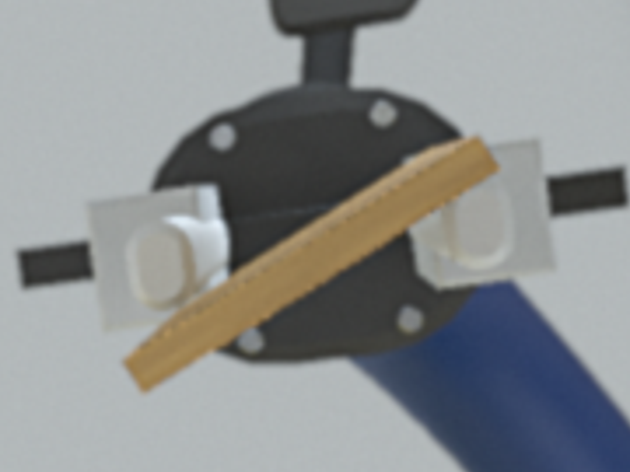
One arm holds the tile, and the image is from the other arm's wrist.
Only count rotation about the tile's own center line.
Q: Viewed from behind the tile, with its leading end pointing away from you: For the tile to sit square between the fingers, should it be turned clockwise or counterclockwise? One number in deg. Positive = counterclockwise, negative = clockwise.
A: 25
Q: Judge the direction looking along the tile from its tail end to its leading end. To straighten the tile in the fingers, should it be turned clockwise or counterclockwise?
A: Counterclockwise
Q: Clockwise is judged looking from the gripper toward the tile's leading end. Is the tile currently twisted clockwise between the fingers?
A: Yes
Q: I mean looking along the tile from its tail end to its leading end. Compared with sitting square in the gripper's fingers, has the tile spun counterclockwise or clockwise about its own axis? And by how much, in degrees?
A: 25° clockwise
